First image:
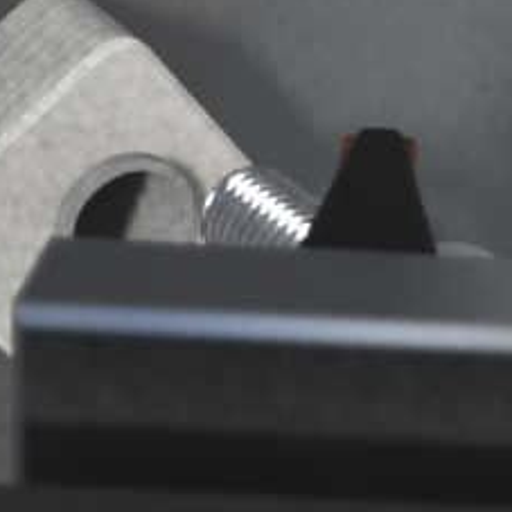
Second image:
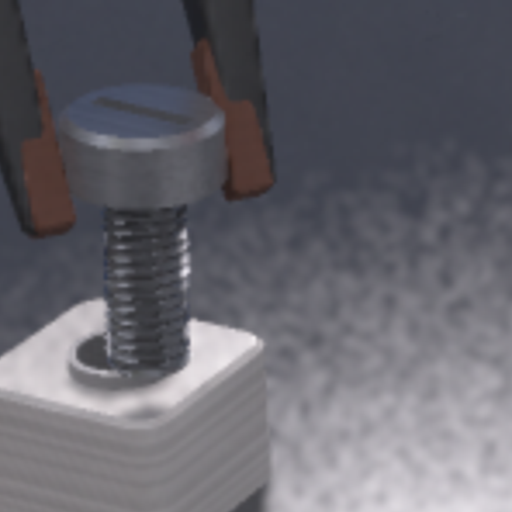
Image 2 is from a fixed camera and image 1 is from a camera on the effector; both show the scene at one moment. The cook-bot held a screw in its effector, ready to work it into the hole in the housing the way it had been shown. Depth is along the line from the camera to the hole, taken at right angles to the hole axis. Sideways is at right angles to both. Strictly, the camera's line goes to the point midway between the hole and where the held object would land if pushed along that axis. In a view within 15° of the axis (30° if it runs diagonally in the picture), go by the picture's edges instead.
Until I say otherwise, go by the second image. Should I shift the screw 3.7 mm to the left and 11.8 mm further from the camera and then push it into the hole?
Not yet. Swing the screw's back end 3° to the left, pivoting on its tip. Then make that move, and push it straight in.

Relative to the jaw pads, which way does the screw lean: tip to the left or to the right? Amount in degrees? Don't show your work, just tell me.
3° left
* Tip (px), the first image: (244,212)
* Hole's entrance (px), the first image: (130,227)
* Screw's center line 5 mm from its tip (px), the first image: (264,229)
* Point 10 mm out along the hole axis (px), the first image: (166,266)
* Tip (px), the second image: (148,362)
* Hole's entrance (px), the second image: (122,350)
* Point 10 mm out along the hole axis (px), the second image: (116,288)
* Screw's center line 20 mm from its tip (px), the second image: (145,233)
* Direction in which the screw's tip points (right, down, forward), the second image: [-0.04, 0.92, 0.40]
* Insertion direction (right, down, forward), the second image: [0.00, 0.90, 0.43]
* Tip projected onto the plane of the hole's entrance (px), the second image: (150,385)
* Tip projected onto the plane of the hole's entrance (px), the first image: (230,199)

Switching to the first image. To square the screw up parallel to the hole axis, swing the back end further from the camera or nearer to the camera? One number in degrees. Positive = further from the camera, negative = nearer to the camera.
3
